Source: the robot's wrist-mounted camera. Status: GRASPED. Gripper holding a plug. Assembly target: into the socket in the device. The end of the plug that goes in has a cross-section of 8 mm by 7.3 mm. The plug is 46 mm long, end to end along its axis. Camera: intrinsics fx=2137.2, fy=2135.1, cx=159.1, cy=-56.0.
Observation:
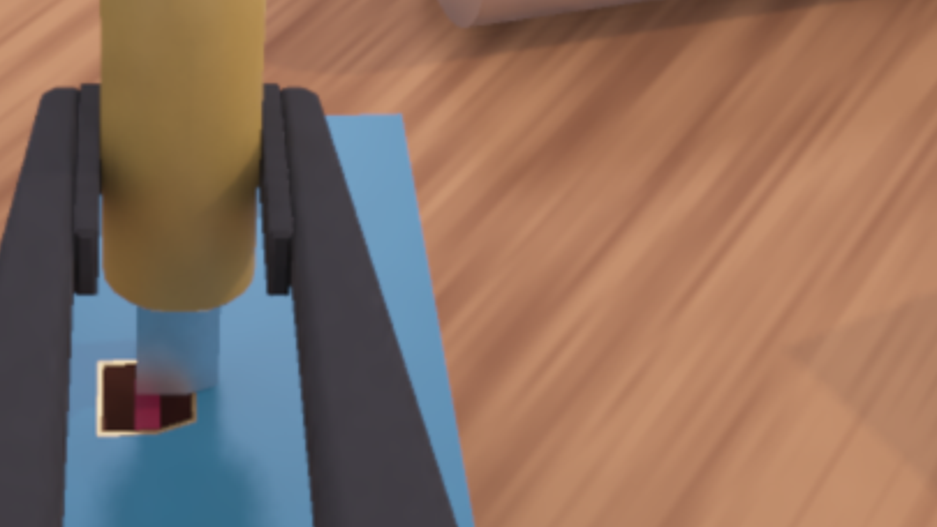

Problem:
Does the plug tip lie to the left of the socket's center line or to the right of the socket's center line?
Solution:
right
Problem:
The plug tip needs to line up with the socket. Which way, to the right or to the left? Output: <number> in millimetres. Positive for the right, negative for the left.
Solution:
-3
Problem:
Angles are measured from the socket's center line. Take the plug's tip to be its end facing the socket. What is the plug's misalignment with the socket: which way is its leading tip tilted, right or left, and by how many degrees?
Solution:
Left, 2 degrees
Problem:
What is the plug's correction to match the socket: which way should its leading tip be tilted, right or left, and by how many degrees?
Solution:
Right, 2 degrees
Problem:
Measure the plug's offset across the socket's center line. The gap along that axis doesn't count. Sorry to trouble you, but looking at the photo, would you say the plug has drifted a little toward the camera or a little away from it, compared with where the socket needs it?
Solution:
away
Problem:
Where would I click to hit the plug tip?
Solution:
[176, 365]
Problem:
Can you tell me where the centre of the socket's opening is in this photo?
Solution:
[146, 396]
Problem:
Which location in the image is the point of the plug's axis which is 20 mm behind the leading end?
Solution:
[179, 188]
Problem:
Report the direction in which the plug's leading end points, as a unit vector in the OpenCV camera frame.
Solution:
[-0.01, 0.86, 0.51]
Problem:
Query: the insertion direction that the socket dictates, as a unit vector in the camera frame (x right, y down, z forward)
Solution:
[0.03, 0.86, 0.52]
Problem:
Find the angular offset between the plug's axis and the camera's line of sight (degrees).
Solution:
48
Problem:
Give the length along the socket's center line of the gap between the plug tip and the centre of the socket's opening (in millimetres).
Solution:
0
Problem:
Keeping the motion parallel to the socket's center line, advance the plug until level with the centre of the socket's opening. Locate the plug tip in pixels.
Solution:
[176, 367]
